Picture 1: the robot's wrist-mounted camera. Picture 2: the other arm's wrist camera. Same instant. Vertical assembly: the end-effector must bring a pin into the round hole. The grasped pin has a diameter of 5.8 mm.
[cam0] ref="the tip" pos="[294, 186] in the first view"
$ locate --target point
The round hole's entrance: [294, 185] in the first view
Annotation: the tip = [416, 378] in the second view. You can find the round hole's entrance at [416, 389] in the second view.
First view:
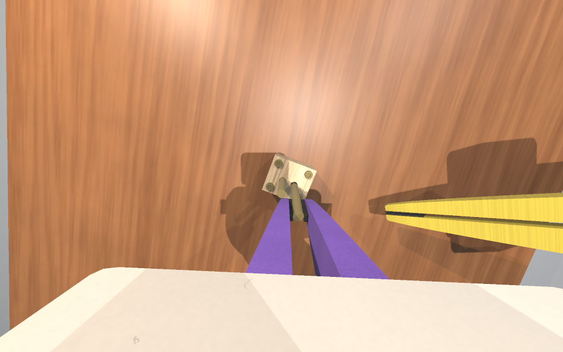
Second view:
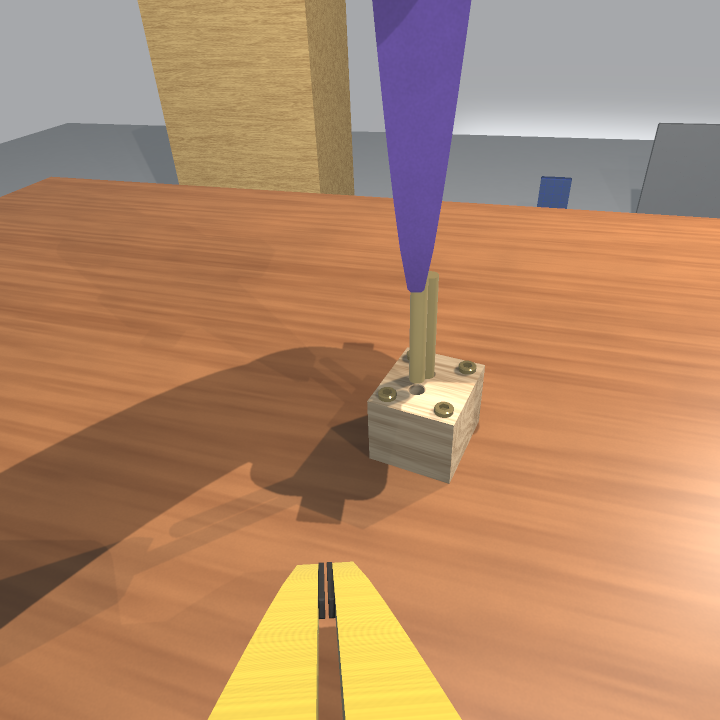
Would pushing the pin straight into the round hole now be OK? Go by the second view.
Yes. It's lined up and straight, so push it straight in.
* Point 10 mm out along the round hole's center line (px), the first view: [294, 188]
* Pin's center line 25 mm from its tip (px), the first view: [295, 194]
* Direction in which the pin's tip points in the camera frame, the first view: [0.03, -0.17, 0.99]
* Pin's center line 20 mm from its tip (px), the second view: [418, 332]
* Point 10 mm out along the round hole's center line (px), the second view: [417, 367]
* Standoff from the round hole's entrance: 4.9 mm
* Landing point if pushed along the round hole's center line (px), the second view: [416, 389]
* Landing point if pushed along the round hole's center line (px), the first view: [294, 185]
